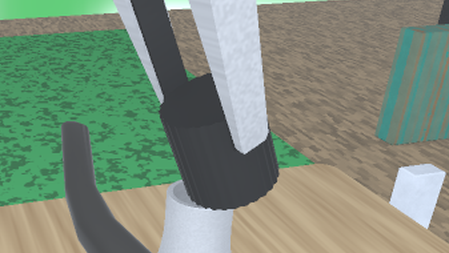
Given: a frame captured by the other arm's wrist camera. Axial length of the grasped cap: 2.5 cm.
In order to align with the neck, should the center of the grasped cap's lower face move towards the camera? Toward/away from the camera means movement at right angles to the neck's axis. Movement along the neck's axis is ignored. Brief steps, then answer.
Lower end at (231, 179), neck at (200, 192)
Gap along the axis ≈ 6.5 mm
Pushed straight on, it lands at (229, 200)
Its miss has a component of 5.7 px towards the camera
Scale that way ≈ 1.75 px/mm
Offset = 5.7 / 1.75 = 3.3 mm
Answer: No
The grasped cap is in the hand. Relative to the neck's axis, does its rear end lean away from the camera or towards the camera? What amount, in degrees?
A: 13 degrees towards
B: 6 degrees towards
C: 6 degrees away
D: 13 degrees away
A
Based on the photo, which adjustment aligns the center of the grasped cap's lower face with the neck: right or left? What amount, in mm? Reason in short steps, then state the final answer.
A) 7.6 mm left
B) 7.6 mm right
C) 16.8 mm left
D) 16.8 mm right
Lower end at (231, 179), neck at (200, 192)
Gap along the axis ≈ 6.5 mm
Pushed straight on, it lands at (229, 200)
Its miss has a component of 29.1 px right
Scale that way ≈ 3.81 px/mm
Offset = 29.1 / 3.81 = 7.6 mm
Answer: A
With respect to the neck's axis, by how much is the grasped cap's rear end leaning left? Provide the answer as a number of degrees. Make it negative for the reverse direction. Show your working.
Lower end at (231, 179)
20 mm back along its center line: (212, 115)
If it were straight, that would be at (240, 105)
The difference has a component of 26.8 px left
At about 4.26 px/mm, that's 26.8 / 4.26 = 6.3 mm
Its rear end leans asin(6.3 / 20) = 18° that way, so its lower end points right
Answer: 18
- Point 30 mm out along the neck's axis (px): (211, 84)
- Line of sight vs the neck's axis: 62 degrees
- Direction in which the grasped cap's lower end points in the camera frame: [0.36, 0.73, 0.58]
